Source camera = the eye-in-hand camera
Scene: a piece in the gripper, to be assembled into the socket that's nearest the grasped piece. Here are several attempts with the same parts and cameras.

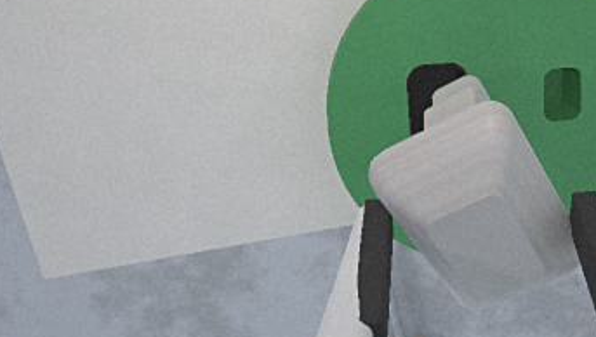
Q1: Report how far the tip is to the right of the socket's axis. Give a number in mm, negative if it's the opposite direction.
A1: 7.6
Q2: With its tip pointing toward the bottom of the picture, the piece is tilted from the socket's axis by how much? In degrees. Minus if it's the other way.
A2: -17

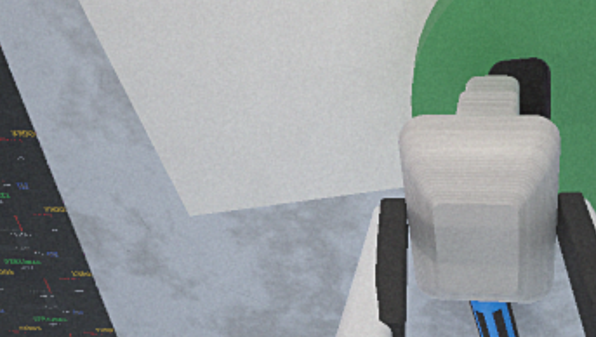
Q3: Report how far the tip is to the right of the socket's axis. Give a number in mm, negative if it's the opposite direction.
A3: -9.9

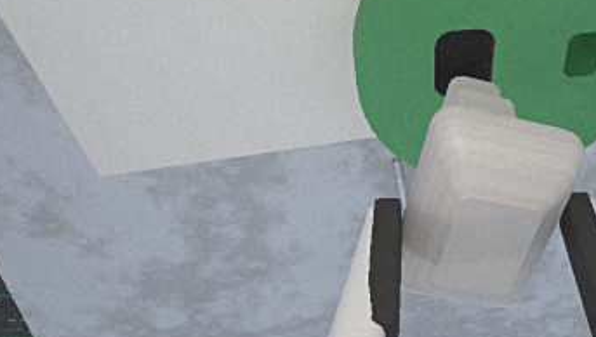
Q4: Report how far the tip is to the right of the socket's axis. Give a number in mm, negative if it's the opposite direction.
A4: -4.0
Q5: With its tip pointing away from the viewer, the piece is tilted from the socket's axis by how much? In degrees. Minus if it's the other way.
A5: 12

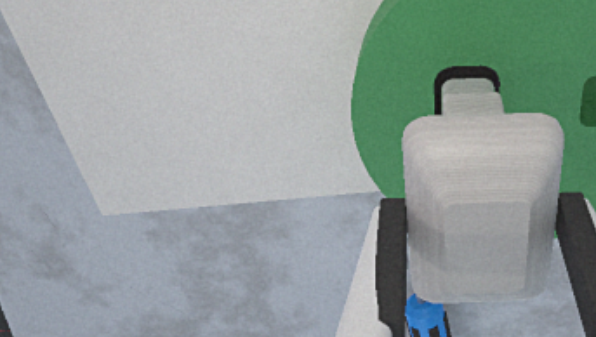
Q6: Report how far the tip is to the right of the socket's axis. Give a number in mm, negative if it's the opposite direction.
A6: 0.0
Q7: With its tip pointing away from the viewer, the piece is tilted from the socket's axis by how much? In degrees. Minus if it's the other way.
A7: 0
